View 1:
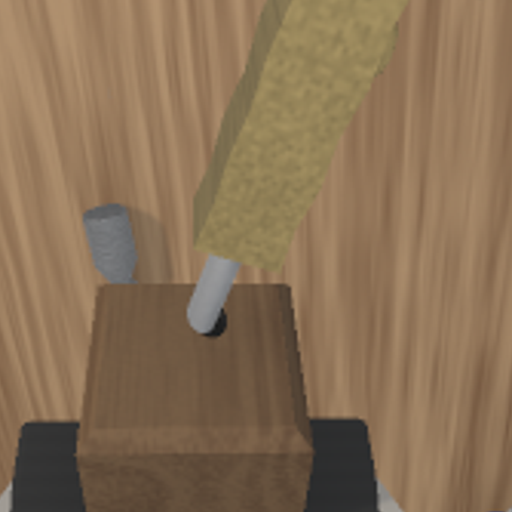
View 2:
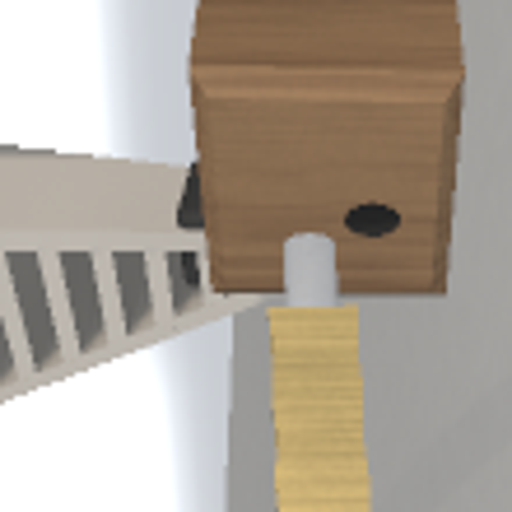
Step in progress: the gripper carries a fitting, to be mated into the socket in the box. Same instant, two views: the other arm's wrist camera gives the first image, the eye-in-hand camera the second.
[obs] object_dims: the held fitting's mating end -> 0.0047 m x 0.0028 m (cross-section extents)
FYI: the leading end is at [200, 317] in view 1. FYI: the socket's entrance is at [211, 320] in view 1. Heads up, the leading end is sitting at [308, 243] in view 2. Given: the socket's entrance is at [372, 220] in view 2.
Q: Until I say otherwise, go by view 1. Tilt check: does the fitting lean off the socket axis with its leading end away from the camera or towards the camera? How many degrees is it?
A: towards, 4°
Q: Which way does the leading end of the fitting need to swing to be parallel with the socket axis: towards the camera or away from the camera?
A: away
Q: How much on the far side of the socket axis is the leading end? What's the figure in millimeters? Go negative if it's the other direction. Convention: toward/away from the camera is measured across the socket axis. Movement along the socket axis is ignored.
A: -6
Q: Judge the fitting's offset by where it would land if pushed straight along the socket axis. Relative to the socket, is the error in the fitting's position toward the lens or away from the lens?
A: Toward the lens
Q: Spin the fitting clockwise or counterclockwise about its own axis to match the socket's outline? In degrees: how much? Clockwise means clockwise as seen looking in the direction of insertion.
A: 0°
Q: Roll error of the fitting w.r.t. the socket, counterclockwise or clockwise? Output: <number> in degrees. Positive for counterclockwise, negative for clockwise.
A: 0
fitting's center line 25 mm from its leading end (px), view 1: [306, 65]
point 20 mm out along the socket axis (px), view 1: [213, 148]
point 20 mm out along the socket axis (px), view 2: [375, 355]
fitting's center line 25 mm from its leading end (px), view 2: [321, 490]
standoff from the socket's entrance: 6 mm
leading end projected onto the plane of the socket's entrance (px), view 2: [310, 207]
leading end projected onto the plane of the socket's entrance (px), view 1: [200, 360]
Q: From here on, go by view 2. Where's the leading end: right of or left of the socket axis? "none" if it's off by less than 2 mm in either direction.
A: left
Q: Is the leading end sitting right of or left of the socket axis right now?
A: left
